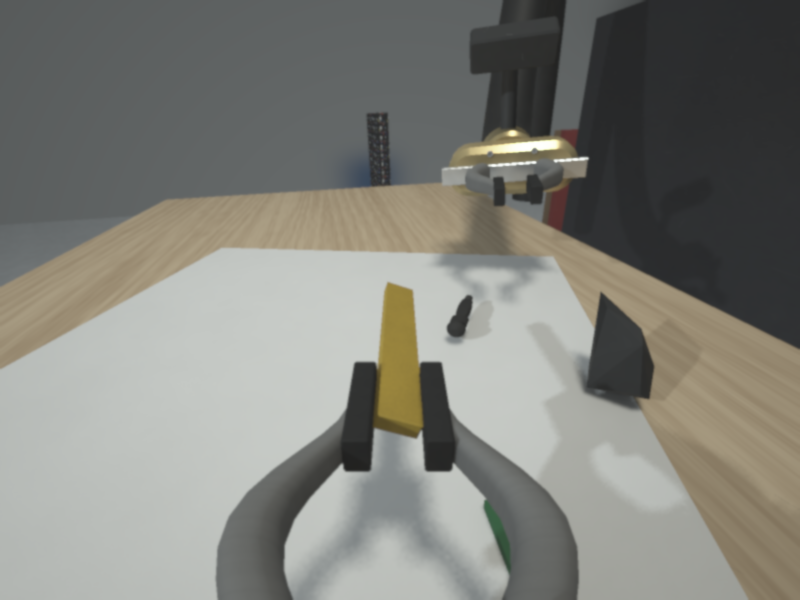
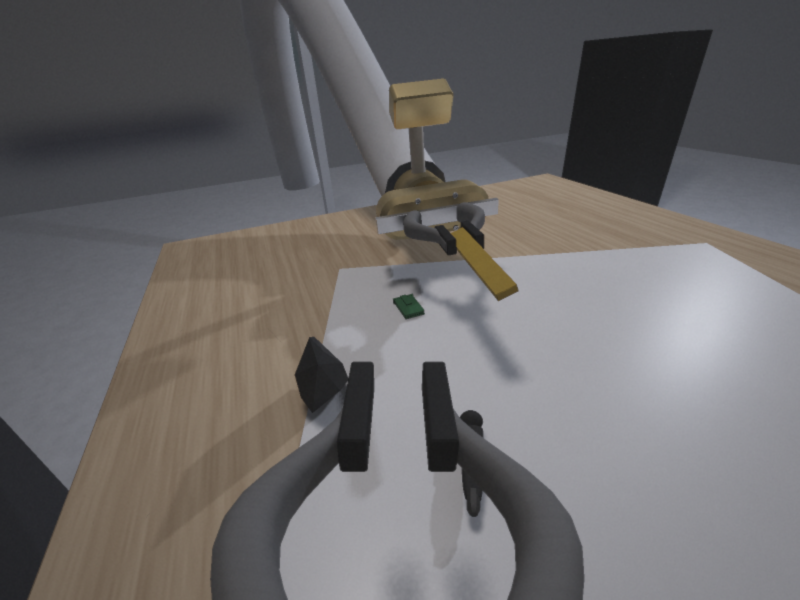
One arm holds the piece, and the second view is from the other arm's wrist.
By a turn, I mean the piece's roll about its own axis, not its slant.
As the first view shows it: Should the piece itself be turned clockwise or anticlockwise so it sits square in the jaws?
anticlockwise
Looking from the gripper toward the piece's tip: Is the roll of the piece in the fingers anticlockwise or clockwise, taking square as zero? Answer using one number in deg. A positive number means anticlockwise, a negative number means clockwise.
-19
